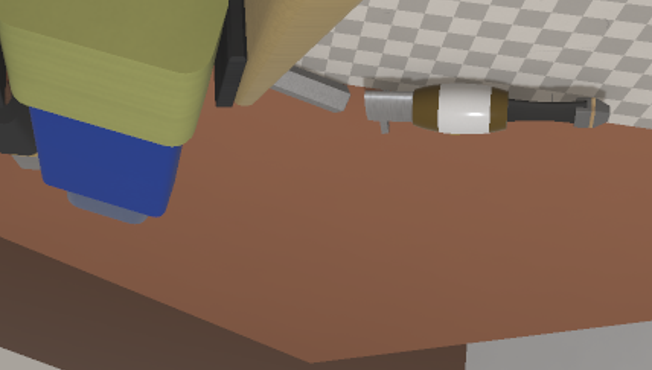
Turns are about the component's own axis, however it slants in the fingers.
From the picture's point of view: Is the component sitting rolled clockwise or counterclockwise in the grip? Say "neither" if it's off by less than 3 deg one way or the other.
Clockwise
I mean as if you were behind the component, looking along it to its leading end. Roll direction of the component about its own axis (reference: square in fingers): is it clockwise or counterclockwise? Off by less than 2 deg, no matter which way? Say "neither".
Clockwise
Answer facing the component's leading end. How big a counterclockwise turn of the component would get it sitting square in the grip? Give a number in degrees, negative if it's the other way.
-17
